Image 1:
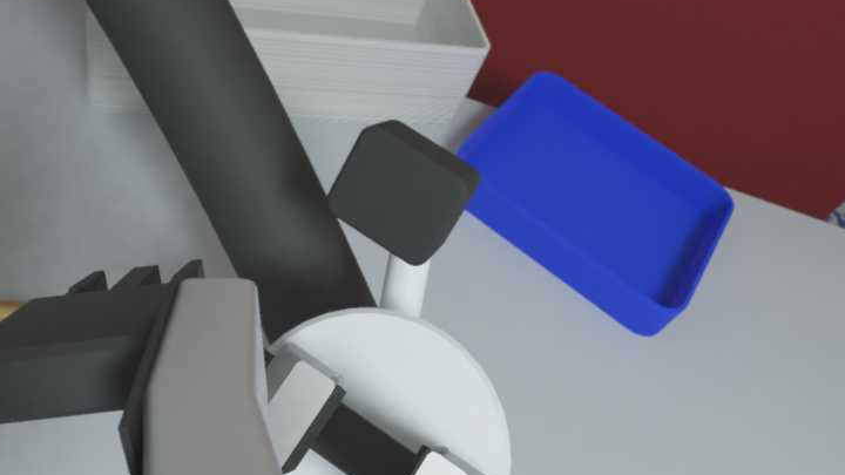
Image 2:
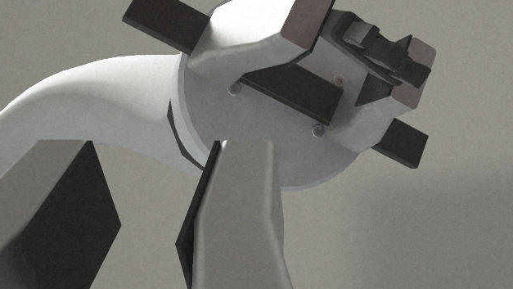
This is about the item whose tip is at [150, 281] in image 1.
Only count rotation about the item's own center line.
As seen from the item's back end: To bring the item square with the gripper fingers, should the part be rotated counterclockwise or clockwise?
clockwise

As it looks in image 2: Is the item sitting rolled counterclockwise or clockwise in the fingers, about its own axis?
clockwise
